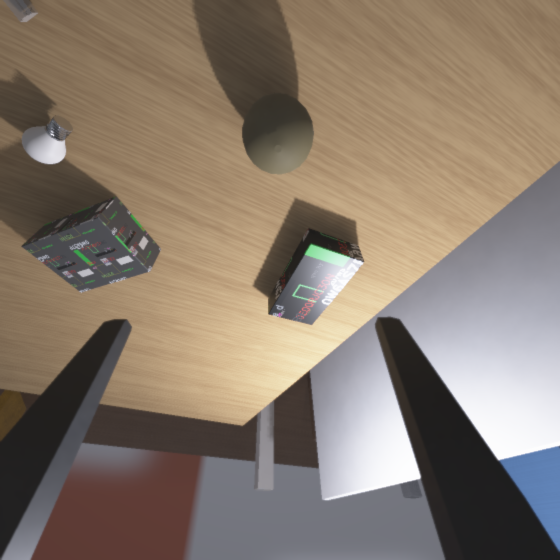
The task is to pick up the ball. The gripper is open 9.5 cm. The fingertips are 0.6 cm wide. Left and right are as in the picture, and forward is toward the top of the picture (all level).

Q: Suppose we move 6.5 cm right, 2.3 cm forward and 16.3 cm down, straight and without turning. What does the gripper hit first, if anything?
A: The ball

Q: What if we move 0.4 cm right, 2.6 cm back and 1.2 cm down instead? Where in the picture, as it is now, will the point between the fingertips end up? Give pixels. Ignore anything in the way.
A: (266, 334)

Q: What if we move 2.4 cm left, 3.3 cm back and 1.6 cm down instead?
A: (213, 335)

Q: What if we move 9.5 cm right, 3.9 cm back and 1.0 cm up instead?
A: (462, 389)

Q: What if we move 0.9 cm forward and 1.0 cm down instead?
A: (253, 287)
